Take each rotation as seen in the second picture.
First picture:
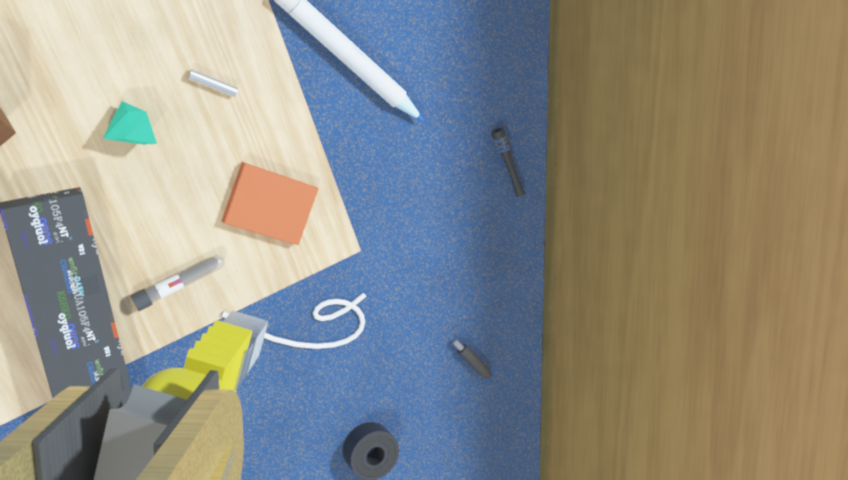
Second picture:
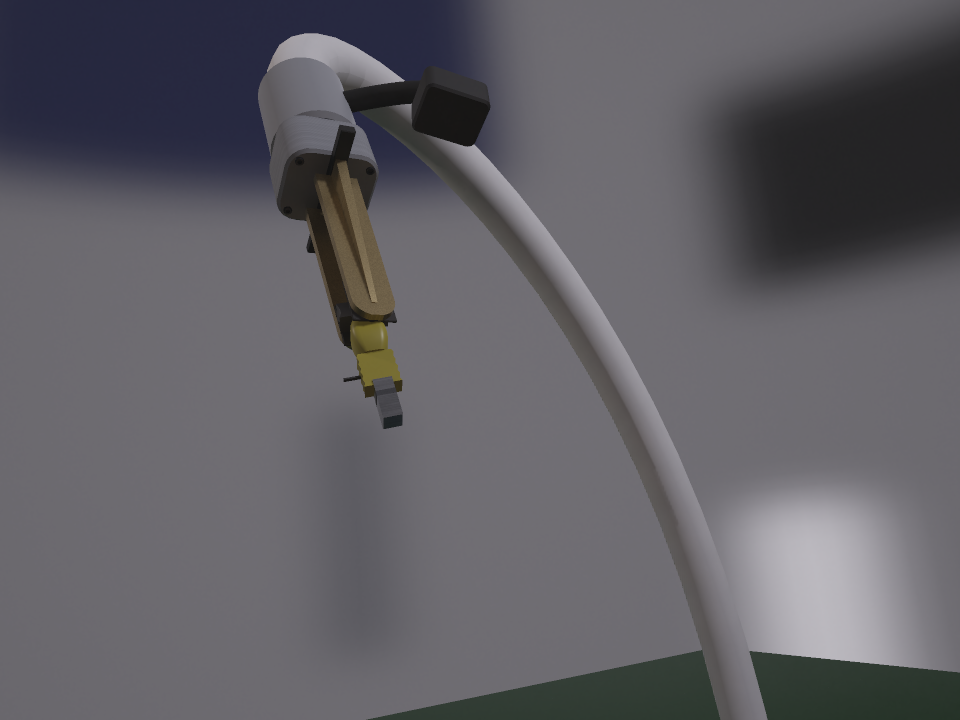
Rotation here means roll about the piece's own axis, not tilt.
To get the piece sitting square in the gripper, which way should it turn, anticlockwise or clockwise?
Clockwise

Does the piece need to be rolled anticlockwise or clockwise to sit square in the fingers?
Clockwise
